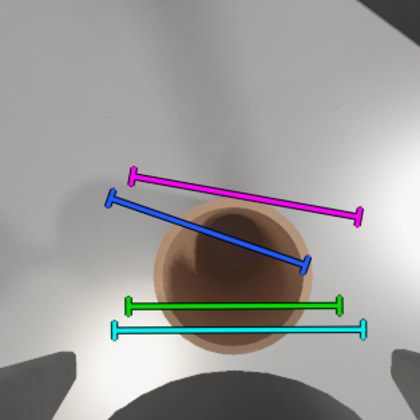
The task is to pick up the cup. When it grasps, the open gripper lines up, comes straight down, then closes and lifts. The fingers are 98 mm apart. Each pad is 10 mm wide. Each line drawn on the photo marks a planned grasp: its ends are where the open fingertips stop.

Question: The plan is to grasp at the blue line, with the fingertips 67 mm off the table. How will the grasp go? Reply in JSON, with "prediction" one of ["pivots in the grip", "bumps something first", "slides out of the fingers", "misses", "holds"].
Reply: {"prediction": "holds"}
